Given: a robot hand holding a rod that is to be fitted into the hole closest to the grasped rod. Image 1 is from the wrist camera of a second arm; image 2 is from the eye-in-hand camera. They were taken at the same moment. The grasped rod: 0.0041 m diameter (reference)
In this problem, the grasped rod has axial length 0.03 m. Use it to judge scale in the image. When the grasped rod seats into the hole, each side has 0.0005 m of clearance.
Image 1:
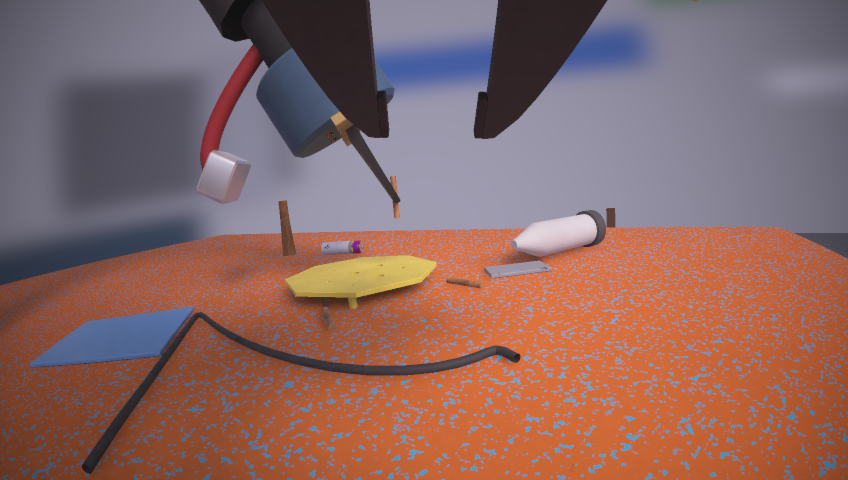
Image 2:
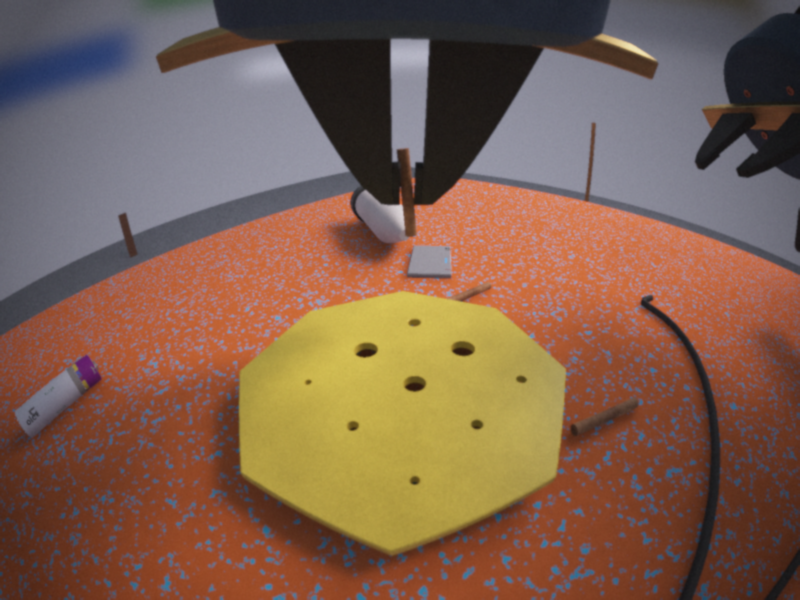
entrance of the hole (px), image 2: (414, 322)
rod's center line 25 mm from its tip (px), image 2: (404, 162)
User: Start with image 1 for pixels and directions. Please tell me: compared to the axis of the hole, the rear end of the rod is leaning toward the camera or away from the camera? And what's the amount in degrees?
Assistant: away, 4 degrees
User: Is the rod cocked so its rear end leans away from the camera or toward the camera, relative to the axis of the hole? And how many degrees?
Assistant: away, 4 degrees
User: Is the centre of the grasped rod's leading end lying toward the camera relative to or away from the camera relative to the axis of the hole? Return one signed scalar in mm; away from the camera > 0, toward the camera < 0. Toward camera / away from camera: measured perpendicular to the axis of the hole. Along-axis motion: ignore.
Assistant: 0.5
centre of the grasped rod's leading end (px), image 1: (397, 218)
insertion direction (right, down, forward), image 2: [0.04, 0.87, 0.50]
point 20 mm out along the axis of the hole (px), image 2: (413, 276)
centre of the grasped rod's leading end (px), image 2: (411, 235)
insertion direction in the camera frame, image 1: [0.10, 0.98, 0.15]
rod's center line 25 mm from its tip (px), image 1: (393, 182)
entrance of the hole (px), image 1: (401, 267)
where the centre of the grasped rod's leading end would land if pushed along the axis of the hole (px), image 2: (413, 321)
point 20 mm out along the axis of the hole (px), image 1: (398, 240)
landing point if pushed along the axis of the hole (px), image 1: (402, 267)
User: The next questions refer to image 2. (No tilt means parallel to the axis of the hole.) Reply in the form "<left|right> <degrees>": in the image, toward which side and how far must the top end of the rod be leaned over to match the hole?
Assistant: right 4
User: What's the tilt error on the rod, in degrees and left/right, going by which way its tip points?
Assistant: 4° right
